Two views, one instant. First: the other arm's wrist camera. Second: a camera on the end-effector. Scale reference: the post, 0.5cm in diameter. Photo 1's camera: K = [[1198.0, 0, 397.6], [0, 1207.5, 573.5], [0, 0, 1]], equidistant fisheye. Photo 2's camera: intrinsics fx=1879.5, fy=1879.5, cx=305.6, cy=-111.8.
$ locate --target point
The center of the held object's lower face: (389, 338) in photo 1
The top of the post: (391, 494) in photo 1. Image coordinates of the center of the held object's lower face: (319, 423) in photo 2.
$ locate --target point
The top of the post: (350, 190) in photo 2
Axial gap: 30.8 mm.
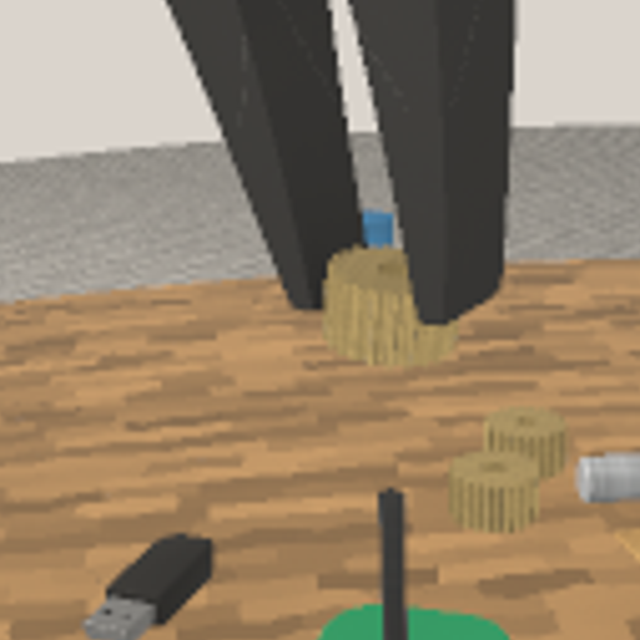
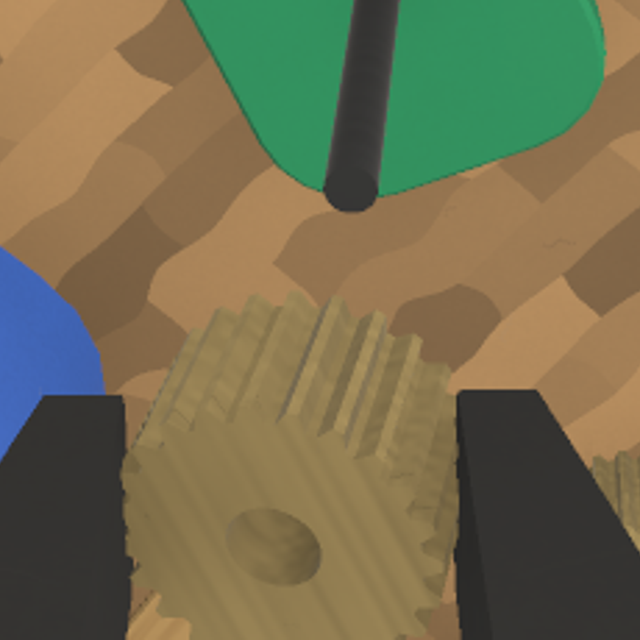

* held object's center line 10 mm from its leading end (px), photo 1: (394, 287)
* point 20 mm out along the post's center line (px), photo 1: (388, 395)
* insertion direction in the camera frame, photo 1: [0.02, 0.87, 0.50]
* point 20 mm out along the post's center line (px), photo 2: (331, 327)
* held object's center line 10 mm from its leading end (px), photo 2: (285, 514)
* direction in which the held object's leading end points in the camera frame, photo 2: [0.25, -0.40, 0.88]
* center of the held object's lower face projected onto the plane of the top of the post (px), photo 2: (350, 196)
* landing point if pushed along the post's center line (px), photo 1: (393, 493)

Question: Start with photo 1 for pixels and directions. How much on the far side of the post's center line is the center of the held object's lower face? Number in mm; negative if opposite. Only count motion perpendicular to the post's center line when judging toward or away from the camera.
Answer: 0.5

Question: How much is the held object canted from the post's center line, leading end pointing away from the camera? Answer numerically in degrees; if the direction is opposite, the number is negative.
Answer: 5.7

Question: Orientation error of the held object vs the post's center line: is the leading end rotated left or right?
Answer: left

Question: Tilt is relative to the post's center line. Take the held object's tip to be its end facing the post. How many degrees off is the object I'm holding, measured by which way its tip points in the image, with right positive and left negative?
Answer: -6.6°

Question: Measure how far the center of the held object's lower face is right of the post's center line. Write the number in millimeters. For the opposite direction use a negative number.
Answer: 0.5

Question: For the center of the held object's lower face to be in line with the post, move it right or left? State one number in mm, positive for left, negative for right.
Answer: 0.5
